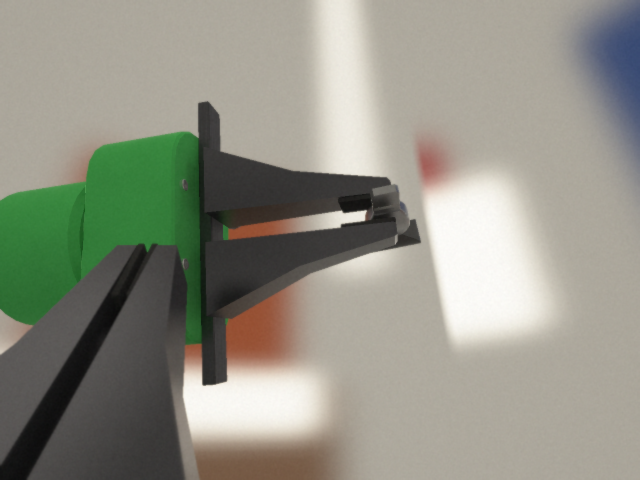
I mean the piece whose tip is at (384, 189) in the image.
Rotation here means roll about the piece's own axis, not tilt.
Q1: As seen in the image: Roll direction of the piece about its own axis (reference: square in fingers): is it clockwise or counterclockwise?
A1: counterclockwise

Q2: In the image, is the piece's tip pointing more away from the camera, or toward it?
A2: toward

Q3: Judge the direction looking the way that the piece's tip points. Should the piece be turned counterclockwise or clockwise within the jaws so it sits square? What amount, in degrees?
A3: 5° counterclockwise
